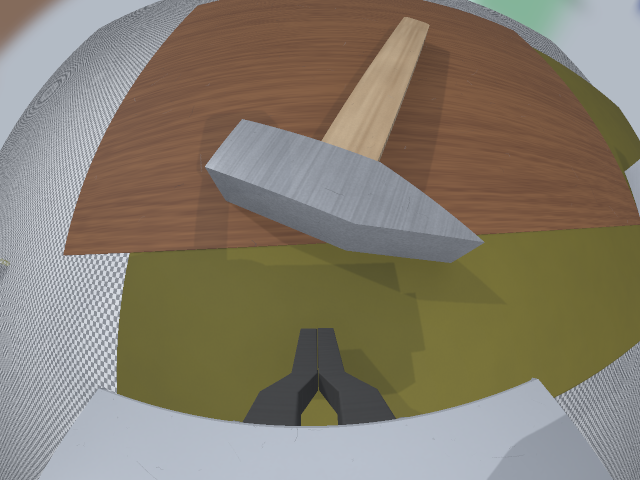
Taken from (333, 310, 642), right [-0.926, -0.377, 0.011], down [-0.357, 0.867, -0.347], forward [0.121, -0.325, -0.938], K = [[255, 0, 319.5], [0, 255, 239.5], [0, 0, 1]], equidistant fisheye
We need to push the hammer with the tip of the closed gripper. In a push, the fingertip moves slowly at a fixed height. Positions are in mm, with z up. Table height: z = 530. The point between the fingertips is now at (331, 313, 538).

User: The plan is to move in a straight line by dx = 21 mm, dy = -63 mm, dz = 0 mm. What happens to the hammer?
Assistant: It slides along with almost no turn.

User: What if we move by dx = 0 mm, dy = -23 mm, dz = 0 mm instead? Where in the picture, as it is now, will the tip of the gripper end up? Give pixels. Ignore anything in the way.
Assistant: (338, 285)

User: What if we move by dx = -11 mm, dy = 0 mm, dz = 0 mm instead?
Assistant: (341, 347)
